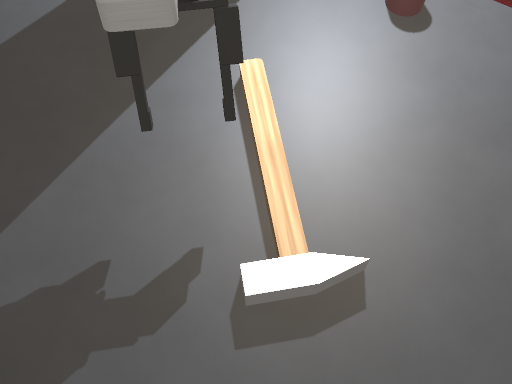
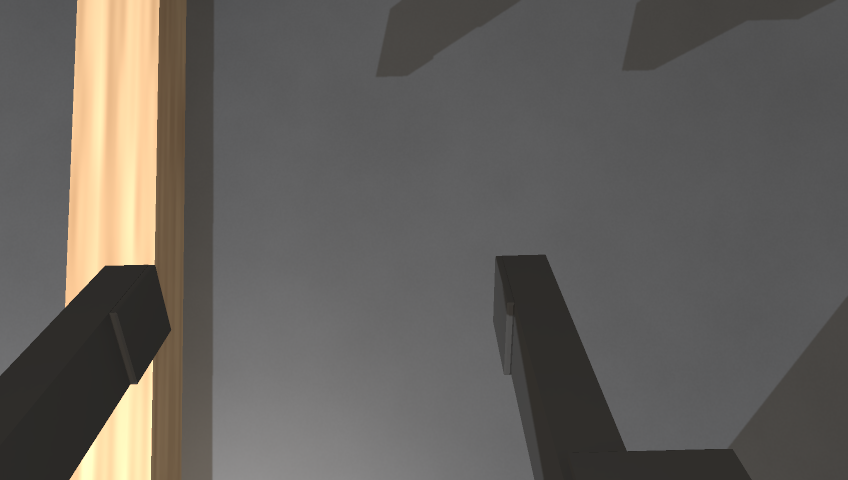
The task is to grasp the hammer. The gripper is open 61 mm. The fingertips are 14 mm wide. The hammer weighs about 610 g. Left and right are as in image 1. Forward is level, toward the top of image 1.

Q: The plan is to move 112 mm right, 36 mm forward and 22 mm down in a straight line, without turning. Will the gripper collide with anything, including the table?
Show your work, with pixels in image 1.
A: Path of the gripper's tip: (189, 123) to (316, 105)
Height above the table: 83 mm to 61 mm
Nothing is in the way.
Answer: No.
